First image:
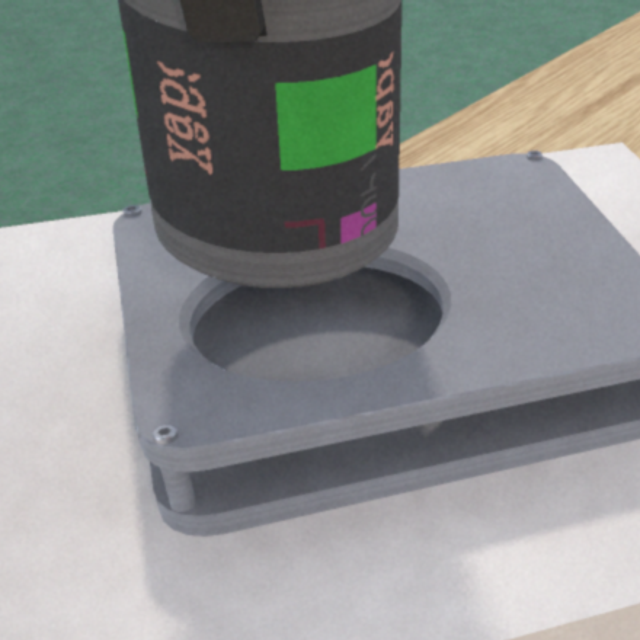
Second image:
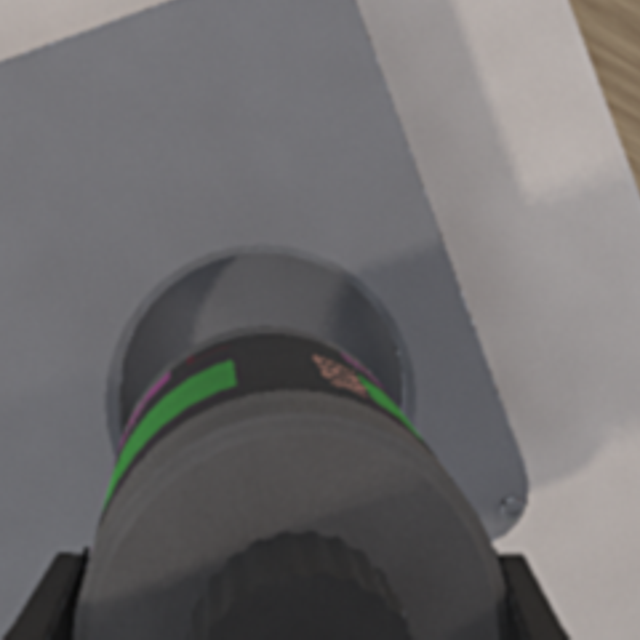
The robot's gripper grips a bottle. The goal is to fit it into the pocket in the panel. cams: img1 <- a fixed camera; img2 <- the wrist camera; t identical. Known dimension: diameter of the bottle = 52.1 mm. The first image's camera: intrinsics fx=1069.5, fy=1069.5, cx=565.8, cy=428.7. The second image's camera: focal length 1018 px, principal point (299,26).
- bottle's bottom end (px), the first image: (279,225)
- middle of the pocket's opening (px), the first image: (317,304)
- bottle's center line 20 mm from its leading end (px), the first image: (274,142)
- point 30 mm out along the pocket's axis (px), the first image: (300,185)
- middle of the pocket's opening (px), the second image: (261,400)
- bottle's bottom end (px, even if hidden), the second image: (262,472)
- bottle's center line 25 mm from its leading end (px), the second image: (272,521)
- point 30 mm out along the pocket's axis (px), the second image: (257,460)
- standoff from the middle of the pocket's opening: 21 mm
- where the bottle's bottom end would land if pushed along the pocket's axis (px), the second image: (264,429)
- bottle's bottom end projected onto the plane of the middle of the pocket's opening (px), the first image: (292,305)
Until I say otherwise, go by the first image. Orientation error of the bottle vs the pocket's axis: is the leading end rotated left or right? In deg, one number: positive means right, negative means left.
-4
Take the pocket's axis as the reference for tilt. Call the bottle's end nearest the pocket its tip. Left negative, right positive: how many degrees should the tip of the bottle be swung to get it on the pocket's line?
4°
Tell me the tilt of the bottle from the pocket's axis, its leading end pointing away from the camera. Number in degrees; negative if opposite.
6
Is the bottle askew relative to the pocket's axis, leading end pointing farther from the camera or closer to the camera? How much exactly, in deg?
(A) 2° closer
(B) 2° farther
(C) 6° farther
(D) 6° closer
C
